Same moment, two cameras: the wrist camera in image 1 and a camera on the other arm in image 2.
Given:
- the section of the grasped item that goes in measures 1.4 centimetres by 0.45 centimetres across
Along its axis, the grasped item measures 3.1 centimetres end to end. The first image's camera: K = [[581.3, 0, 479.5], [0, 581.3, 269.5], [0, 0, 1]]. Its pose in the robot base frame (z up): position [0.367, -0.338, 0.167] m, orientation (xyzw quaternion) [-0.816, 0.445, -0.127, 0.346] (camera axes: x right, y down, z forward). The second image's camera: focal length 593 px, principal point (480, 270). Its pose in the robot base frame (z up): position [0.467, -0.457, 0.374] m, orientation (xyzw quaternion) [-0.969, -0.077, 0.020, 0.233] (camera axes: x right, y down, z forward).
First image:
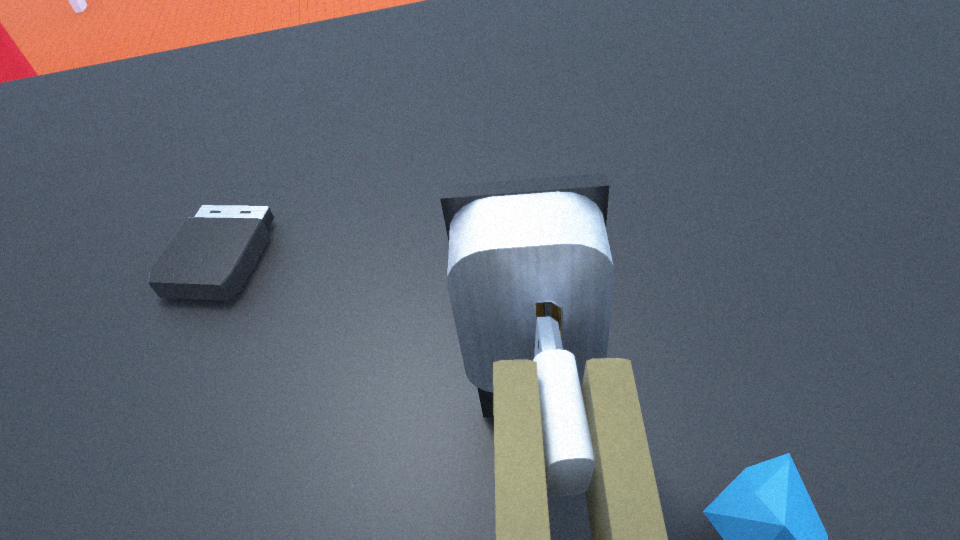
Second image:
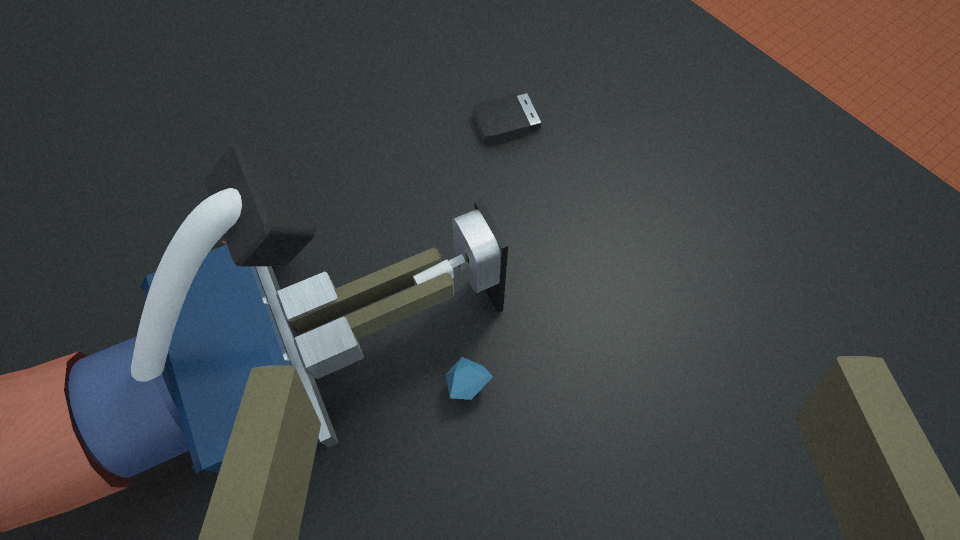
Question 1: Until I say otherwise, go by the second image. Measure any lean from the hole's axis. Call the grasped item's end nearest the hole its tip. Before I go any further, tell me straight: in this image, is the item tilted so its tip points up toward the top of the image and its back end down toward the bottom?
Yes

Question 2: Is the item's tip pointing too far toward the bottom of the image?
No

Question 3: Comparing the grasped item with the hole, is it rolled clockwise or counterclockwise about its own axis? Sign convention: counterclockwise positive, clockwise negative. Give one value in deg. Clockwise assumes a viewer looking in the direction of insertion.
-4

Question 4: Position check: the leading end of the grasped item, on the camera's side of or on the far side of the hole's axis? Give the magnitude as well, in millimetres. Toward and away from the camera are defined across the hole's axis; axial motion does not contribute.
1.9 mm to the far side

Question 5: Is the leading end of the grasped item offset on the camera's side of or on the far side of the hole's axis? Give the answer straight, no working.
far side
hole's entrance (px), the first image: (548, 323)
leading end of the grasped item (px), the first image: (545, 335)
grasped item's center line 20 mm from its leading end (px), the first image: (559, 420)
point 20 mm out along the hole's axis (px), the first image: (557, 406)
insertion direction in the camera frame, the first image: [0.00, -0.73, 0.68]
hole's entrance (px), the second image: (467, 260)
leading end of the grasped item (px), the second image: (464, 261)
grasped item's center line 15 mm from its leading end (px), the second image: (441, 273)
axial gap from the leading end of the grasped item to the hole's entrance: 1.8 mm
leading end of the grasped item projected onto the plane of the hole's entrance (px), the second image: (466, 260)
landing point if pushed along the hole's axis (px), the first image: (545, 328)

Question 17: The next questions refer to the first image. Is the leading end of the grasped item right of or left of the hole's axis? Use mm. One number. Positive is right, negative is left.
-0.9

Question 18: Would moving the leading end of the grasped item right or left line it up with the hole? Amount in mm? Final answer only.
0.9 mm right

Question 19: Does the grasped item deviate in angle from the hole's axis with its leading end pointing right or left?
left

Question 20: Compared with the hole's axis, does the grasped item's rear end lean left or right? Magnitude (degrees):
3° right
